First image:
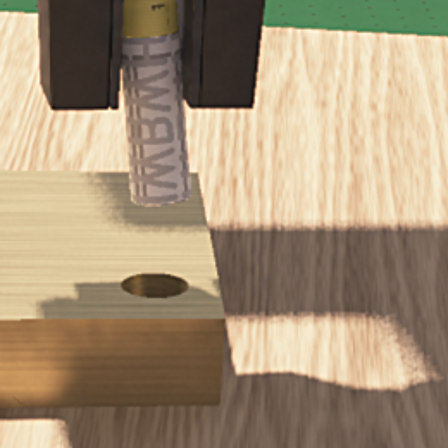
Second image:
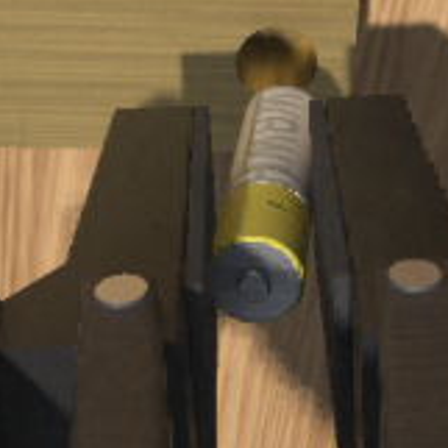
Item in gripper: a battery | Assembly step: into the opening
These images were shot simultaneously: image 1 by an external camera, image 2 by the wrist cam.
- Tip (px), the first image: (161, 198)
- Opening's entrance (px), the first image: (155, 285)
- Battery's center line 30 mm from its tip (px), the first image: (148, 34)
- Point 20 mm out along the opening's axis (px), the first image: (160, 181)
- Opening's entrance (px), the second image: (276, 63)
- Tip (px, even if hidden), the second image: (283, 120)
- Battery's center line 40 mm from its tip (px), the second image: (257, 263)
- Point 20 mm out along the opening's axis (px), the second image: (282, 132)
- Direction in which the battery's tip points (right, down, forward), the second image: [0.08, -0.36, 0.93]
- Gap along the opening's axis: 16.7 mm
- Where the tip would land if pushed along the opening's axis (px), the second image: (278, 64)
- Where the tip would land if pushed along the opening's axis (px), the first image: (156, 285)
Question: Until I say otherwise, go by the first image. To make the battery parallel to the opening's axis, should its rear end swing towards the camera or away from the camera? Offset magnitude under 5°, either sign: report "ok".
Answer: Towards
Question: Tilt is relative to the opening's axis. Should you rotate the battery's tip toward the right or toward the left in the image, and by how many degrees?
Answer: Toward the left, 7°
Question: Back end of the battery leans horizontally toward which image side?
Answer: Left
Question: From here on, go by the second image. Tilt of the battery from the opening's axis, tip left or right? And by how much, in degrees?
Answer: Right, 6°
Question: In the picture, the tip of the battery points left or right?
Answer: right
